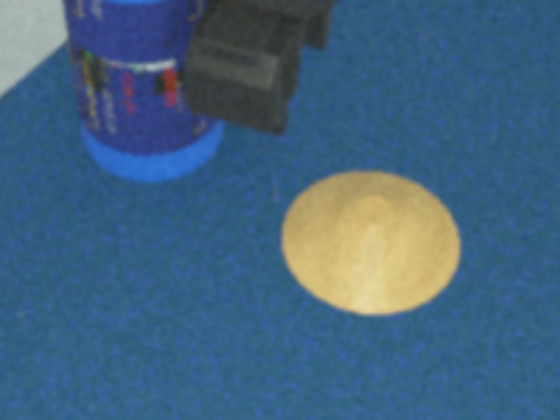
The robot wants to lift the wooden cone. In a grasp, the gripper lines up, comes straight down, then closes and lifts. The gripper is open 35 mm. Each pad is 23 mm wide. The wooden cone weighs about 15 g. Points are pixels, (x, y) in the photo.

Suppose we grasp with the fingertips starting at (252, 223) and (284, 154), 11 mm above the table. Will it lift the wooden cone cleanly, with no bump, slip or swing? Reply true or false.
false
